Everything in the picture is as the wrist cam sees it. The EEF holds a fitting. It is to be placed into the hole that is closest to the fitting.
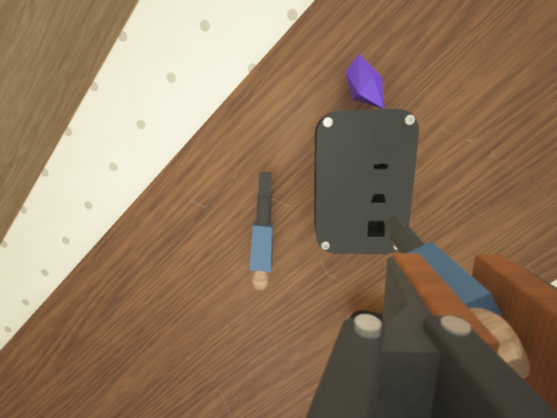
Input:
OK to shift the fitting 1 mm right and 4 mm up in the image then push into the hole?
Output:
Not yet. Swing the fitting's tail end 3° up in the image, pivoting on its leading end. Roll it 31° clockwise, as seen from its tail end. Then make that move, and guide it straight in.
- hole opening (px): [378, 198]
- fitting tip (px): [391, 222]
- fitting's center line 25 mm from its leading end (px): [411, 247]
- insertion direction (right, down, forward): [0.07, -0.28, 0.96]
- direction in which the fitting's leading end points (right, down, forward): [0.06, -0.33, 0.94]
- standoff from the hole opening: 28 mm
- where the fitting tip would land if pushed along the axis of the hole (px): [375, 205]
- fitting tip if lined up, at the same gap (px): [394, 213]
